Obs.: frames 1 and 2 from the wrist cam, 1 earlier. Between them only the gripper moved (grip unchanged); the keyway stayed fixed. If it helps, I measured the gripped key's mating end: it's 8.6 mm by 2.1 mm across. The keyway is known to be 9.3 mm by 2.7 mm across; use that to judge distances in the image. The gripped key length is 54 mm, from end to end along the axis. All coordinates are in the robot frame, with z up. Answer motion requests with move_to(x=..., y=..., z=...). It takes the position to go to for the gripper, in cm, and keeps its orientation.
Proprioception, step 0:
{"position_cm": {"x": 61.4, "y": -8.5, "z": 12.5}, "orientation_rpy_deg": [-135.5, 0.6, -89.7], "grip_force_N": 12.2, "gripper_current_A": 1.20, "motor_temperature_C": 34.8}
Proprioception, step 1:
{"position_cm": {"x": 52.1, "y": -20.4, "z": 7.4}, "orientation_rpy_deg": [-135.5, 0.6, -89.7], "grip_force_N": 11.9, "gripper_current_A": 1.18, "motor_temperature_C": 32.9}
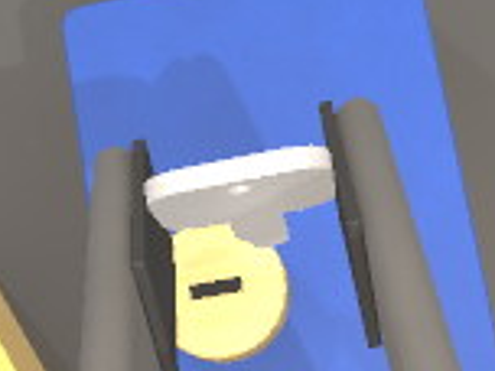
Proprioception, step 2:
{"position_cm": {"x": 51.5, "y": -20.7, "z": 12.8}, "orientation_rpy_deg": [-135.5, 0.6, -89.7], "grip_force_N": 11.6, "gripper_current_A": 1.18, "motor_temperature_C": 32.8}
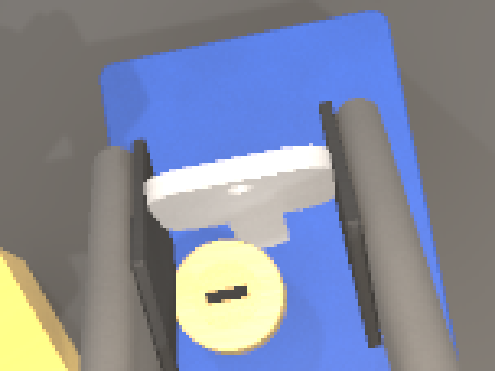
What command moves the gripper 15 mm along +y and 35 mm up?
move_to(x=51.5, y=-19.2, z=16.3)
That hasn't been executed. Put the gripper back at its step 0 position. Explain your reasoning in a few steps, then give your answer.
Now at {"x": 51.5, "y": -20.7, "z": 12.8}
Move by {"x": 9.9, "y": 12.2, "z": -0.3}
x: 51.5 + 9.9 = 61.4
y: -20.7 + 12.2 = -8.5
z: 12.8 - 0.3 = 12.5
=> move_to(x=61.4, y=-8.5, z=12.5)
